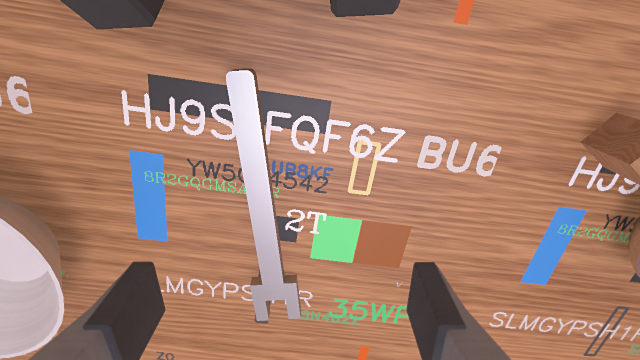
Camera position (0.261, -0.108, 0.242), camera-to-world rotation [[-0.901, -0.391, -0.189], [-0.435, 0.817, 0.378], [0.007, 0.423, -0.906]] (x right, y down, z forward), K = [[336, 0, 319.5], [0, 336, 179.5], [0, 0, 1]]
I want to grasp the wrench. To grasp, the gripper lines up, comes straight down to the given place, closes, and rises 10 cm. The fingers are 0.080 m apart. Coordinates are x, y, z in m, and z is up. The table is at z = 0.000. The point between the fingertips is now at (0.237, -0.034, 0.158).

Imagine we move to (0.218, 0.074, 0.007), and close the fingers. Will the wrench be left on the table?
No

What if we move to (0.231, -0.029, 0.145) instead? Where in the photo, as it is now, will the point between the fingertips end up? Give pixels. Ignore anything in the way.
(297, 276)

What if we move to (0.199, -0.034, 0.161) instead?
(389, 330)

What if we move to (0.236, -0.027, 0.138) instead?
(284, 263)
